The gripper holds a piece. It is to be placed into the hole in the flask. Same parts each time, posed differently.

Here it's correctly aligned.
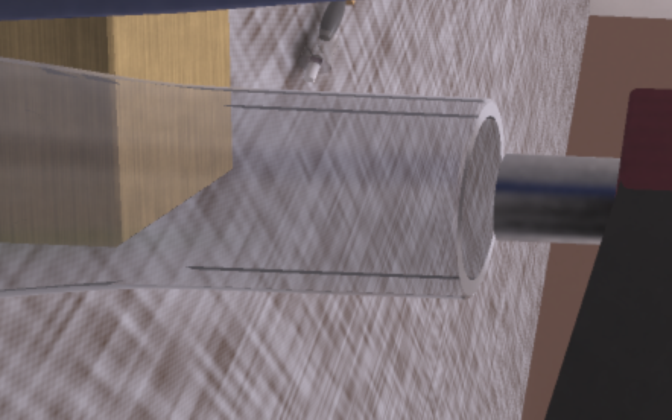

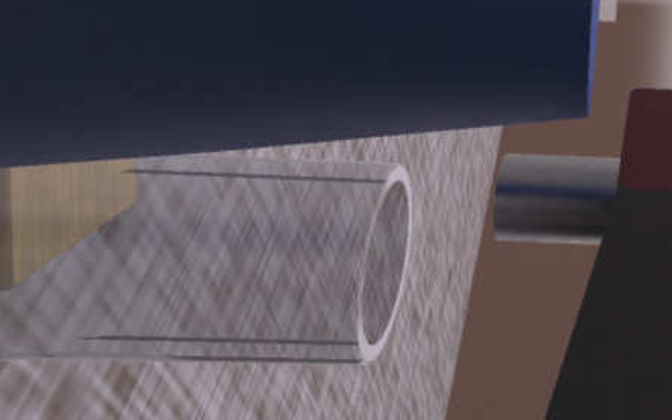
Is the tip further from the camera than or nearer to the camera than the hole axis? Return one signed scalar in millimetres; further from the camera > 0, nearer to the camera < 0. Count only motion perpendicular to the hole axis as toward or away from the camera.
-6.0
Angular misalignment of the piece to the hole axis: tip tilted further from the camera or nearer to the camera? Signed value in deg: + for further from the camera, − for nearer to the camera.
+5
